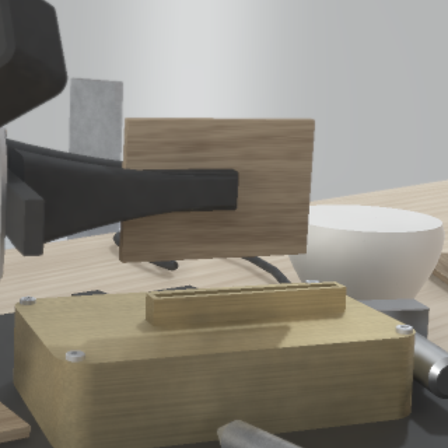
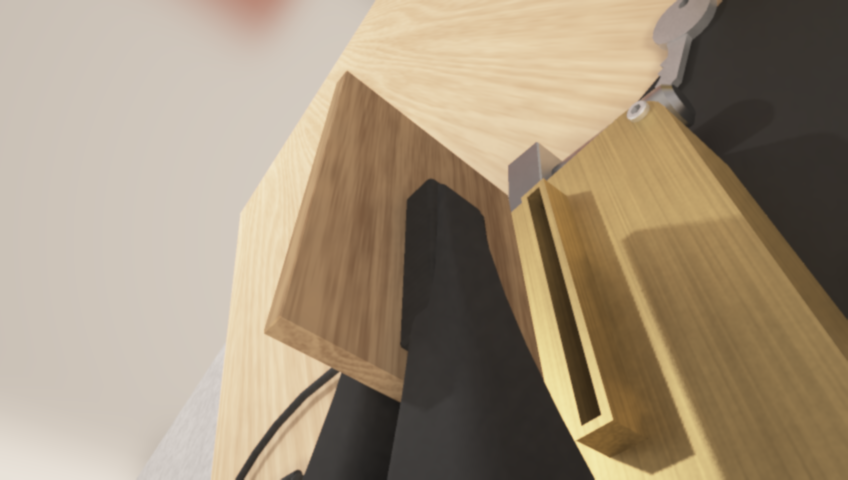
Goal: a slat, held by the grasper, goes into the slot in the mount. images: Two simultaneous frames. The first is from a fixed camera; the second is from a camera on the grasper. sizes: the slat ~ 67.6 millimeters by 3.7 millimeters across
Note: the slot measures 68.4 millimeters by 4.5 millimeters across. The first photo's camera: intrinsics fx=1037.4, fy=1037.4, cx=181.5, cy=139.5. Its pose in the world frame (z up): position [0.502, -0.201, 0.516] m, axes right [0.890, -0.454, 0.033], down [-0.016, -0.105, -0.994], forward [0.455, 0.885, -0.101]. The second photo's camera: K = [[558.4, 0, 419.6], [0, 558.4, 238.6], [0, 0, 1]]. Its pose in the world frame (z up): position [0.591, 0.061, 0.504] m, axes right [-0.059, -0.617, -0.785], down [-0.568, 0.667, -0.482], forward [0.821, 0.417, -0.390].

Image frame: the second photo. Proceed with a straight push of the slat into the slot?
No. Tilt the slat's rear end 2.1° toward the bottom of the picture, pivoting on its leading end. Move the slat 7.3 mm toward the top of the picture and 10.3 mm to the far side. Then push it straight in.
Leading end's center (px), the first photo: (215, 257)
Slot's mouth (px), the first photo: (248, 289)
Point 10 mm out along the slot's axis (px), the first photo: (249, 261)
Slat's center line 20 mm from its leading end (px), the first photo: (218, 199)
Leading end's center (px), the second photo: (521, 302)
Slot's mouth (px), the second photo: (555, 281)
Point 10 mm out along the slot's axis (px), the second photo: (523, 260)
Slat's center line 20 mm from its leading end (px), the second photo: (444, 250)
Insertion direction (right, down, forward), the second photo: [0.78, 0.48, 0.39]
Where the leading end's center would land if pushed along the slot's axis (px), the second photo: (563, 327)
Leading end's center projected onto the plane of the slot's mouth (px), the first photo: (214, 291)
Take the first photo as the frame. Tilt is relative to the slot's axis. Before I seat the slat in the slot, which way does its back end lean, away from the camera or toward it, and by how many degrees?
Toward the camera, by 2.2 degrees.
